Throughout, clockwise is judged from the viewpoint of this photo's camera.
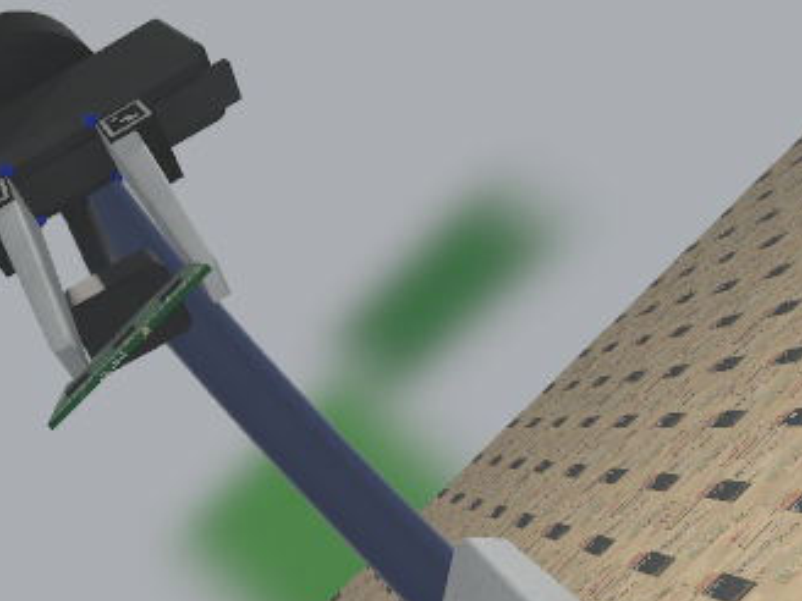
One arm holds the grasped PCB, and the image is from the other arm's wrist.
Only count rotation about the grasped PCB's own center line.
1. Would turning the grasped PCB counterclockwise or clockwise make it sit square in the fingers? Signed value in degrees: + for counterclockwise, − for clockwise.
-16
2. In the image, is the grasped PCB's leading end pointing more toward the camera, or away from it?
toward
